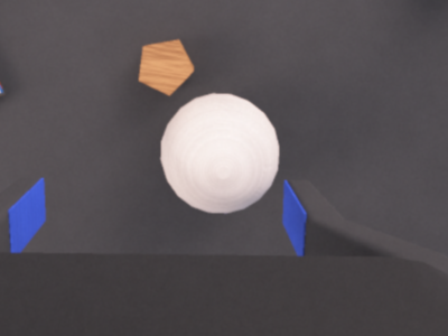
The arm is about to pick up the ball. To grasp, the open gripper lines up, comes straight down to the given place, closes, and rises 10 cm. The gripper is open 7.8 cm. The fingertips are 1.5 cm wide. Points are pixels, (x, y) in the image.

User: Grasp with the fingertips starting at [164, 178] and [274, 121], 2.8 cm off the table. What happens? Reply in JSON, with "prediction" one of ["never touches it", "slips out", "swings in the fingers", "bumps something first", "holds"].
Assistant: {"prediction": "holds"}
